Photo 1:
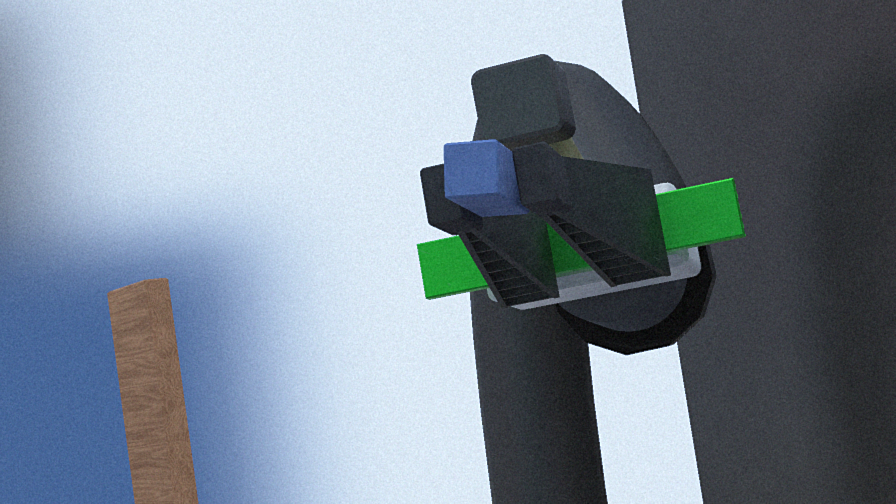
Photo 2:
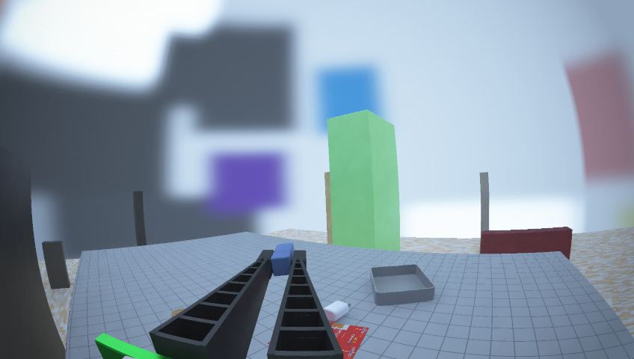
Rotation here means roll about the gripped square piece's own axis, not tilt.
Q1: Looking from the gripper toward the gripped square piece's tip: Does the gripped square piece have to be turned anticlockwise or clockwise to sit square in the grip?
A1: clockwise
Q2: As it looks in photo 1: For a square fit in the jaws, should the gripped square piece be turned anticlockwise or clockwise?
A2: anticlockwise
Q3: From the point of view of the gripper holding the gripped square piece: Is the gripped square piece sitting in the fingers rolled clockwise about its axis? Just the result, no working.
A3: no
